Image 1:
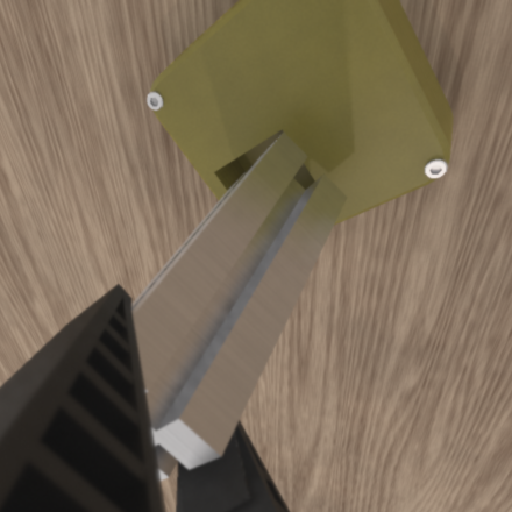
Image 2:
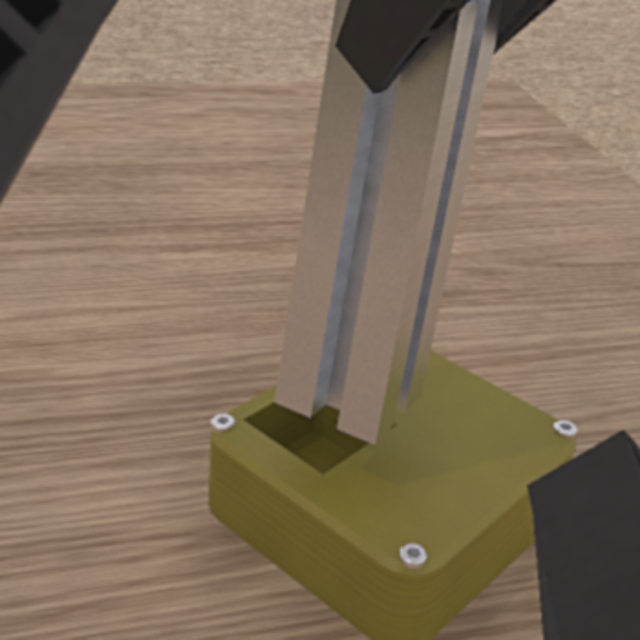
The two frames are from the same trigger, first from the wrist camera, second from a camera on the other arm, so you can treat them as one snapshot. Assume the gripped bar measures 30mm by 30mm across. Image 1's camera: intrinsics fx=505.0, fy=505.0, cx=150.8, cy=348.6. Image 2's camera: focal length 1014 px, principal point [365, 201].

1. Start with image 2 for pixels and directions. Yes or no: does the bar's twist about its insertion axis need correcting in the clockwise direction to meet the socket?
Yes

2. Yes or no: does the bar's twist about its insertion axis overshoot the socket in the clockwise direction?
No

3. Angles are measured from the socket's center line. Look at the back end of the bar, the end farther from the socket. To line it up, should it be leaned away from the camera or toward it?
Toward it

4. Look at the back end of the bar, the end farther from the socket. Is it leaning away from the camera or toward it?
Away

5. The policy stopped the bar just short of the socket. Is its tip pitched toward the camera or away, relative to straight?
Its tip is pitched toward the camera.

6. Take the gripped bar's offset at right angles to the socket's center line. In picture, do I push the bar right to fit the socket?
No

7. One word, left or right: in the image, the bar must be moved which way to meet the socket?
left

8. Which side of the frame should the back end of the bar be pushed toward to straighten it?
Left

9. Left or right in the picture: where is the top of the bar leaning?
Right

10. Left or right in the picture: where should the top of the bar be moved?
Left

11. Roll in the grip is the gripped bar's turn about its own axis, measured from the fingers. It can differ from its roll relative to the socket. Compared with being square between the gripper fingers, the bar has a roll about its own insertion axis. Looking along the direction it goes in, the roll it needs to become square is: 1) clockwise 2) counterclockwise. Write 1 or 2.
1

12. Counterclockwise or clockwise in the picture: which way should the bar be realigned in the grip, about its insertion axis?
clockwise

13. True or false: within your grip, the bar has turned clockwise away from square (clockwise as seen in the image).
False

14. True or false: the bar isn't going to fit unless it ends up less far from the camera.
False
